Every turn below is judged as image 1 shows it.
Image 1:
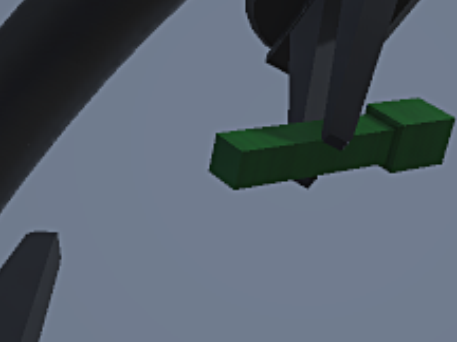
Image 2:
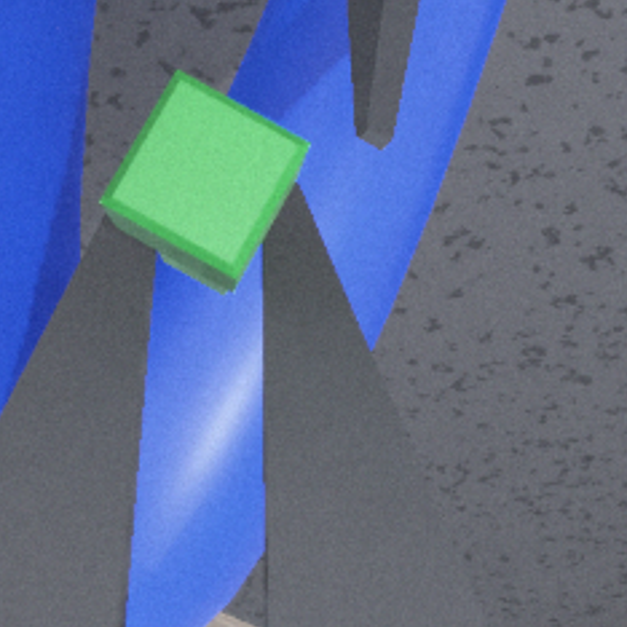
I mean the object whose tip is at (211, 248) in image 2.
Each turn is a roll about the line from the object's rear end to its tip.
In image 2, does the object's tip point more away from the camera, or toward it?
Away

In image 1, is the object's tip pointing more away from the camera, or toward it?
Toward

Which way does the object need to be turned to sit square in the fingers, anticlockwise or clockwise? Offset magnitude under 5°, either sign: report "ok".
Clockwise
